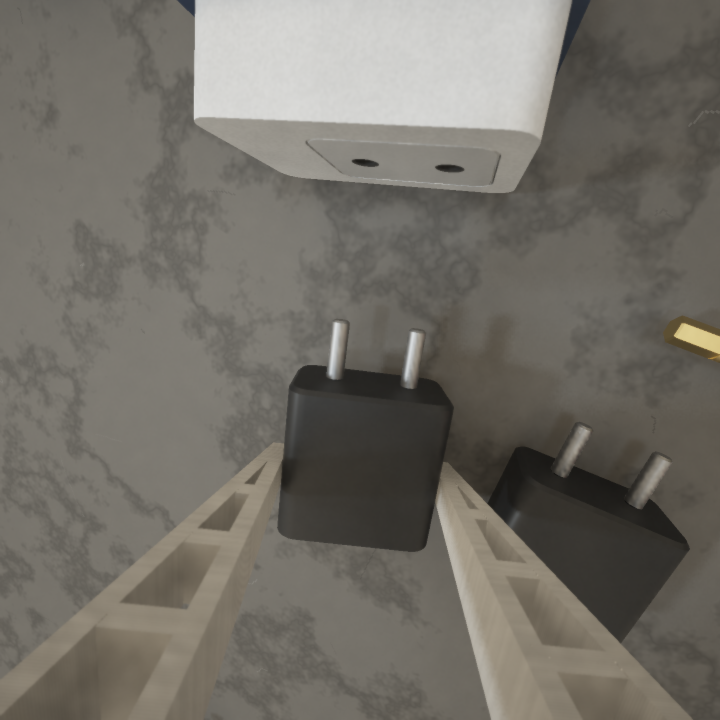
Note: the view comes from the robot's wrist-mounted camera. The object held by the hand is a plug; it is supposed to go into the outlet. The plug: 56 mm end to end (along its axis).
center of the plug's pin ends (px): [379, 324]
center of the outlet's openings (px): [406, 165]
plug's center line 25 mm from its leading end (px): [366, 418]
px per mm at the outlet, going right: 4.5
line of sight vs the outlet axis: 77°
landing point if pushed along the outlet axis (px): [402, 165]

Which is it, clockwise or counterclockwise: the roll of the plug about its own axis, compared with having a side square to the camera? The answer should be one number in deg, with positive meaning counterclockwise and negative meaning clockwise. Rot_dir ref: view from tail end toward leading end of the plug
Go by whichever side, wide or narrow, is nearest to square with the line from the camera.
-4

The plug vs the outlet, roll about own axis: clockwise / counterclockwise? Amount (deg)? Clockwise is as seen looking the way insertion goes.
16° clockwise

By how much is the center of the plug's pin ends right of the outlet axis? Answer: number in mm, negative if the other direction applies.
-0.9
